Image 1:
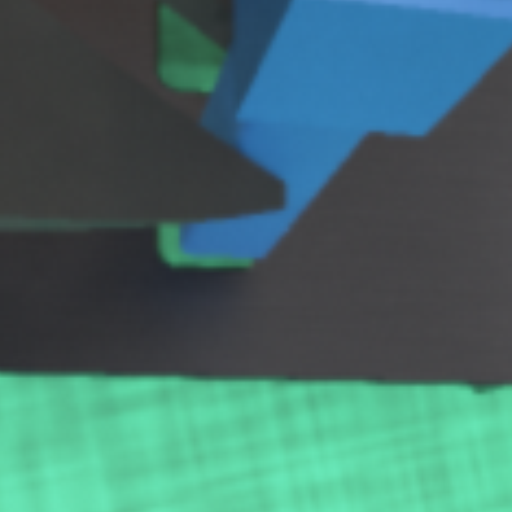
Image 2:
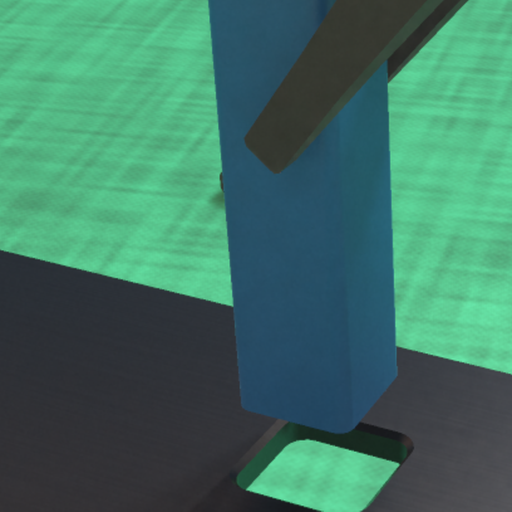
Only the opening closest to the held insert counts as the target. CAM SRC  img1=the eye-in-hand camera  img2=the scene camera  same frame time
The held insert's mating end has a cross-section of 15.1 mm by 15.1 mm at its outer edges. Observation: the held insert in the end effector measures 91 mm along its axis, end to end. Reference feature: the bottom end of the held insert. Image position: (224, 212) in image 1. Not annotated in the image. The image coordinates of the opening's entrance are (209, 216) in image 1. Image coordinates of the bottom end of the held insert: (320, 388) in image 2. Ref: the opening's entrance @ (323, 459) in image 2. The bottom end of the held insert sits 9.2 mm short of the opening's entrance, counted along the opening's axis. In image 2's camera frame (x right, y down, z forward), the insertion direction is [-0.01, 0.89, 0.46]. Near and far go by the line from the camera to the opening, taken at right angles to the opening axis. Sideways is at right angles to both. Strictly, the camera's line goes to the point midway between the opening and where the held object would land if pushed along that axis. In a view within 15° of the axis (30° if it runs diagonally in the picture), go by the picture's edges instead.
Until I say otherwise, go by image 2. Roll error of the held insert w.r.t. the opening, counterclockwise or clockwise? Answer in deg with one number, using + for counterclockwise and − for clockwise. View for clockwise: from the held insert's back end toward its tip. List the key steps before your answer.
Across its tip, its midline runs from (266, 375) to (375, 402)
Matched to the opening, that would run from (266, 375) to (375, 402)
So it's rolled about 0°
So: 0
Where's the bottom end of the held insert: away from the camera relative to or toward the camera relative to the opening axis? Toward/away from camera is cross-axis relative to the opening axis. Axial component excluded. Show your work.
Image 2: tip at (320, 388), opening at (323, 459)
Image 1: tip at (224, 212), opening at (209, 216)
Let g be the gap along the axis, d the offset away from image 2's camera, and s the offset to the right in image 2
s ≈ -0.1 mm
In image 2 it looks 8.6 mm out along the axis: 0.82 g + 0.57 d = 8.6
In image 1 it looks 1.7 mm across the axis (right is positive): 0.85 d - 0.52 s = 1.7
Solving: g = 9.1 mm, d = 1.9 mm
So: Away
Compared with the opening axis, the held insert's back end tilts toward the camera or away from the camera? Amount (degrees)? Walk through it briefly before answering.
If it were straight, the held insert would be seen about 57° from end-on
It's seen about 56° from end-on
Its back end leans 57 - 56 = 1° toward the camera, so its tip points away from the camera
So: Toward, 1 deg
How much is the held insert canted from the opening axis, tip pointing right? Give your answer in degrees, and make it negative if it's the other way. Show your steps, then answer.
Tip at (320, 388)
30 mm back along its center line: (307, 171)
If it were straight, that would be at (313, 167)
The difference has a component of 6.1 px left
At about 8.76 px/mm, that's 6.1 / 8.76 = 0.7 mm
Its back end leans asin(0.7 / 30) = 1° that way, so its tip points right
So: 1
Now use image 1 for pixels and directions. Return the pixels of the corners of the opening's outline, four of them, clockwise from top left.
(160, 164), (256, 171), (257, 267), (160, 262)
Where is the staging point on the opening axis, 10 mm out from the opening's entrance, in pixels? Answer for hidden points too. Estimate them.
(218, 200)
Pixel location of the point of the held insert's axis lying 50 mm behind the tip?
(298, 86)
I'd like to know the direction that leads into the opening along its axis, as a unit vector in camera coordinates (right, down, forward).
[-0.24, 0.02, 0.97]
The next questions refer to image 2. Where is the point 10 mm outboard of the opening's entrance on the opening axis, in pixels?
(321, 391)
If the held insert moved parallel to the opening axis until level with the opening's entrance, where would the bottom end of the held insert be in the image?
(322, 450)
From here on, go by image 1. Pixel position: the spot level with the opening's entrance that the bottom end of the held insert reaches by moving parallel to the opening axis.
(215, 226)
